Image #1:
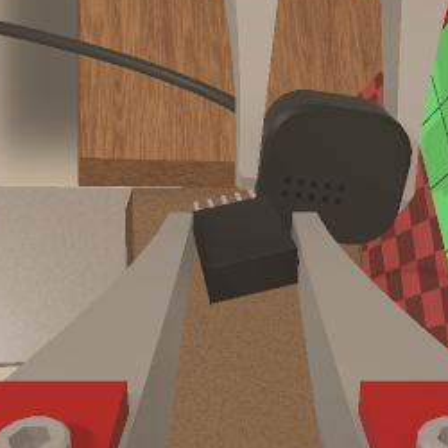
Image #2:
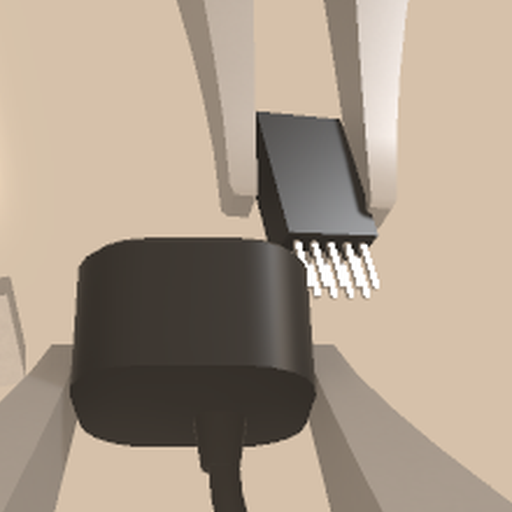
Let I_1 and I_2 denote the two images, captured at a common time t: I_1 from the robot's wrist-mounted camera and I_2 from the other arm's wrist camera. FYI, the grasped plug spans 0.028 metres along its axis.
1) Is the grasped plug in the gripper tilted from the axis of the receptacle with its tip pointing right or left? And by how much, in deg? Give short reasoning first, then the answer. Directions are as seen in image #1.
Tip at (224, 203)
20 mm back along its center line: (243, 251)
If it were straight, that would be at (221, 247)
The difference has a component of 21.5 px right
At about 6.49 px/mm, that's 21.5 / 6.49 = 3.3 mm
Its tail end leans asin(3.3 / 20) = 9° that way, so its tip points left
Answer: 9° left
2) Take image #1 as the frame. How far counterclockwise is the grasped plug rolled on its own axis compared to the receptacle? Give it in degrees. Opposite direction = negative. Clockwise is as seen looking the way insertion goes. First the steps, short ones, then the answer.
Across its tip, its midline runs from (195, 210) to (253, 197)
Matched to the receptacle, that would run from (194, 201) to (253, 206)
So it's rolled about 19° counterclockwise
Answer: 19
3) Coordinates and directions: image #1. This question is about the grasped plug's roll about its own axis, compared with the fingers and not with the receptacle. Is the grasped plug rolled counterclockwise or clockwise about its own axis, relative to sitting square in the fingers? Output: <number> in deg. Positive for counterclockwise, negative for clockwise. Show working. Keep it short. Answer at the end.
Across its tip, its midline runs from (195, 210) to (253, 197)
Square in the fingers, that would run from (194, 205) to (253, 202)
So it's rolled about 10° counterclockwise
Answer: 10
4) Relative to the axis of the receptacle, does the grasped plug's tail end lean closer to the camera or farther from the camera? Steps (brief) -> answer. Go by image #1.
Tip at (224, 203)
20 mm back along its center line: (243, 251)
If it were straight, that would be at (221, 247)
The difference has a component of 6.5 px farther from the camera
At about 5.98 px/mm, that's 6.5 / 5.98 = 1.1 mm
Its tail end leans asin(1.1 / 20) = 3° that way, so its tip points closer to the camera
Answer: farther
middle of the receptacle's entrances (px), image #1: (313, 191)
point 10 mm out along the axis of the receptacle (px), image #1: (319, 209)
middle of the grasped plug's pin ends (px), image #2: (338, 292)
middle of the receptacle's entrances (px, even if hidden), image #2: (218, 302)
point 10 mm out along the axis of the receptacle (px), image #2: (217, 235)
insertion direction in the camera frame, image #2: [0.00, 0.90, -0.44]
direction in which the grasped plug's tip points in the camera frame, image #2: [0.17, 0.88, -0.44]
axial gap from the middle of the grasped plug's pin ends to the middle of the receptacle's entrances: 3.4 mm
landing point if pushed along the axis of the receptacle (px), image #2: (340, 315)
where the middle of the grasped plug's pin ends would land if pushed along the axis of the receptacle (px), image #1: (224, 197)
